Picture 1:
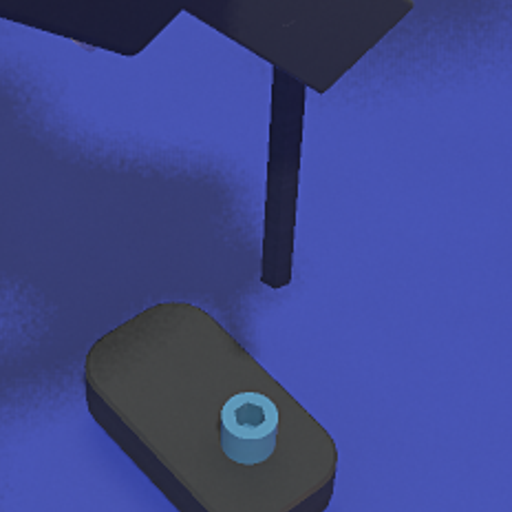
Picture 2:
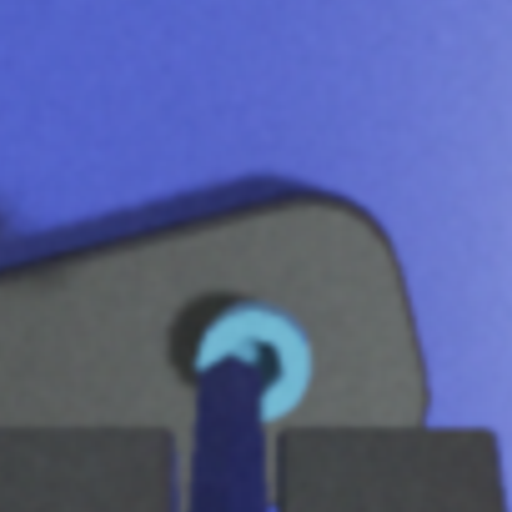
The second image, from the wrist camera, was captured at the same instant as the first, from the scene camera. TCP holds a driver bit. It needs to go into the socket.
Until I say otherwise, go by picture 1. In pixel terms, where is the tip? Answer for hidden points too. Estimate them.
[276, 276]
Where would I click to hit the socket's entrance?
[249, 415]
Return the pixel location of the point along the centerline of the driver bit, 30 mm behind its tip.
[286, 119]
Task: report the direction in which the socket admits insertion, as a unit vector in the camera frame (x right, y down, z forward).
[-0.06, 0.62, 0.78]
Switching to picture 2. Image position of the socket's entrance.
[254, 366]
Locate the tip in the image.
[230, 386]
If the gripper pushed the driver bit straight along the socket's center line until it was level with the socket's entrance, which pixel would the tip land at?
[241, 327]
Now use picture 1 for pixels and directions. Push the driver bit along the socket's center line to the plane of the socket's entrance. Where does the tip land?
[265, 404]
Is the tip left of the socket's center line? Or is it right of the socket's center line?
right
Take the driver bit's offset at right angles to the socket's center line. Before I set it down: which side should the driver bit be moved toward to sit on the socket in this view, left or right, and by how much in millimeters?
Left, 2 millimeters
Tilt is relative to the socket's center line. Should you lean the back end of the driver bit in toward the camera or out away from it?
away
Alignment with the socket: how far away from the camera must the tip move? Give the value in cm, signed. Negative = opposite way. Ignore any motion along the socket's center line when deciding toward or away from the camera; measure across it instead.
-0.2
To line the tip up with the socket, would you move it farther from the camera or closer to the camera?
closer
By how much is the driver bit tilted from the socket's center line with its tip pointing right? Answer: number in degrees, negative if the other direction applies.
+1
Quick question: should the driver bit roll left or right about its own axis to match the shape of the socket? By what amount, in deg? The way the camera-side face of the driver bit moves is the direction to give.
right, 15°
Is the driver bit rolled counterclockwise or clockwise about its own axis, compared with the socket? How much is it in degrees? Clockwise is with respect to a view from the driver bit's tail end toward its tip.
clockwise, 15°
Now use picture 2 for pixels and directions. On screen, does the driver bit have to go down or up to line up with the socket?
Down
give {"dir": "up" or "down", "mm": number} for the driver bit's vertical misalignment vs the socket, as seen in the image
{"dir": "up", "mm": 3}
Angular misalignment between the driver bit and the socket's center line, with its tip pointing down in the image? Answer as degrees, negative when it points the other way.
-1
